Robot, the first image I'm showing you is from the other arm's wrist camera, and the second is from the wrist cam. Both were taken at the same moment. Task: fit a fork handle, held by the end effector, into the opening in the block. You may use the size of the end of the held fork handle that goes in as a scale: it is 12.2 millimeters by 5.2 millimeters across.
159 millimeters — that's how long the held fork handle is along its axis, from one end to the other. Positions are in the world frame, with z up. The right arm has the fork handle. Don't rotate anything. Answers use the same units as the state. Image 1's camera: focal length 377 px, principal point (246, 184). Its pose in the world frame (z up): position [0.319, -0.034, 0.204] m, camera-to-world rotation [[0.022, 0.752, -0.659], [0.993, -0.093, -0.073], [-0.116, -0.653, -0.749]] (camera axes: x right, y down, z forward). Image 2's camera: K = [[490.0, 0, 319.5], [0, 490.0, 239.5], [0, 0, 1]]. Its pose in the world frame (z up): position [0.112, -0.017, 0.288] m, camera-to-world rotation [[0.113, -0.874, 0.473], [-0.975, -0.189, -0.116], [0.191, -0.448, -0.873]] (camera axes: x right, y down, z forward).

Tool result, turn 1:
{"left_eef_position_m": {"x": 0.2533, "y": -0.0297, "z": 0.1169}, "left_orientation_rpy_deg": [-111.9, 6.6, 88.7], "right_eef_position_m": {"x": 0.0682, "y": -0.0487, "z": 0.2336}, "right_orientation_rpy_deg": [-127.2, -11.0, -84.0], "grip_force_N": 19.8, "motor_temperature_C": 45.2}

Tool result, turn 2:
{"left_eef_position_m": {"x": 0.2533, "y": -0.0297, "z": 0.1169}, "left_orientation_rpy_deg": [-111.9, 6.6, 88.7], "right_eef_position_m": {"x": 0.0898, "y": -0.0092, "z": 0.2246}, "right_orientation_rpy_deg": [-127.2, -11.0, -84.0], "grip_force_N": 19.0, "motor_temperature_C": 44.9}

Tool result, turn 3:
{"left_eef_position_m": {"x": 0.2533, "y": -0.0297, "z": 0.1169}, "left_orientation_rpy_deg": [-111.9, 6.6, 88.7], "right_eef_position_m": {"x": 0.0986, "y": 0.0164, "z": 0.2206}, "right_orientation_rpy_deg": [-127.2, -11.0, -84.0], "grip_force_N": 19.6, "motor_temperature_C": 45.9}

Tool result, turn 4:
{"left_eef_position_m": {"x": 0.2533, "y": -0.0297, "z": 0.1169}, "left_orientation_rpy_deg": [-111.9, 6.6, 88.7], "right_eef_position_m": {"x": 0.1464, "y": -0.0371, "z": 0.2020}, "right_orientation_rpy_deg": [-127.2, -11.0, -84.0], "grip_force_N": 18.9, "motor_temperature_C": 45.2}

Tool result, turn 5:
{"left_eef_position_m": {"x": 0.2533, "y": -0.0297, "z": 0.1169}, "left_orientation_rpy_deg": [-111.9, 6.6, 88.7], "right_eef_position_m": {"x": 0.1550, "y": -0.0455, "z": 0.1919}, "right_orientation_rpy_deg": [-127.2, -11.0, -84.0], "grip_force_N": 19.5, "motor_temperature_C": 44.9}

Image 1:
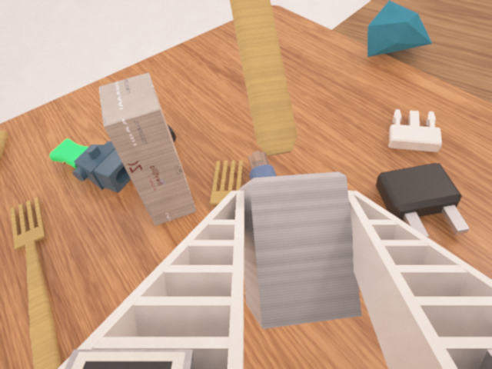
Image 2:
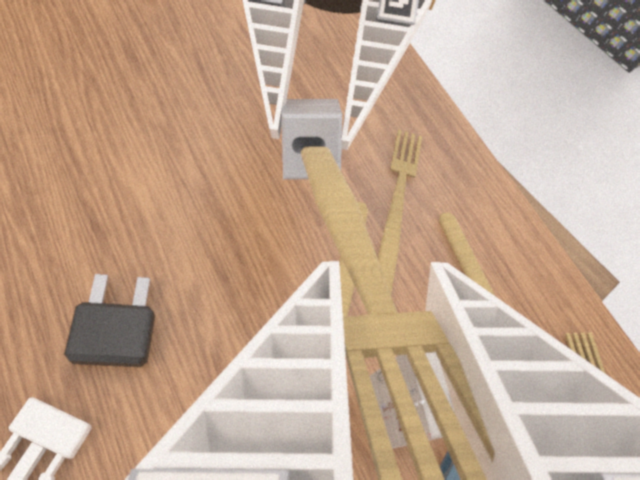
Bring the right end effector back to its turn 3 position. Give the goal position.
{"x": 0.0986, "y": 0.0164, "z": 0.2206}
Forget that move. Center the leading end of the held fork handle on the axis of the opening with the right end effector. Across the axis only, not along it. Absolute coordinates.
{"x": 0.1548, "y": -0.0430, "z": 0.1916}
